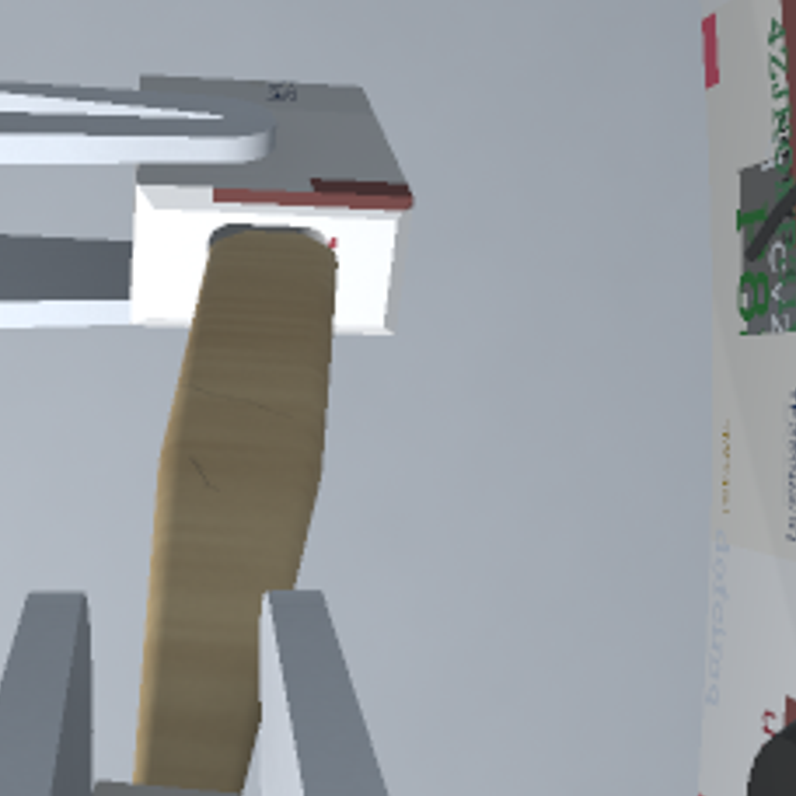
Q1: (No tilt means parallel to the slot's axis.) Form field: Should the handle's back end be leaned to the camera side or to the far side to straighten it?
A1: The back end should be leaned 3° to the camera side.

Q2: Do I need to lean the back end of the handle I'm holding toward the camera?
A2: Yes.

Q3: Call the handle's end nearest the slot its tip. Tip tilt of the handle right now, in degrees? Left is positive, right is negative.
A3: -10°

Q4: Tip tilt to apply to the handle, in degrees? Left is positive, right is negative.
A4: +10°

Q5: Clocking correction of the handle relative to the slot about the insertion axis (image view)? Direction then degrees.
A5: CW 3 deg

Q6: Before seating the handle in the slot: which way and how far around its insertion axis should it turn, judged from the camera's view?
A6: clockwise 3°

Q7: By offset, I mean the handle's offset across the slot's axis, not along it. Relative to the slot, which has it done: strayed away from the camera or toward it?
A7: toward

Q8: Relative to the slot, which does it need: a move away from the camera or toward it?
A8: away

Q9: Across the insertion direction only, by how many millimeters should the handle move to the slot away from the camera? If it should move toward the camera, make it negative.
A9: +10 mm
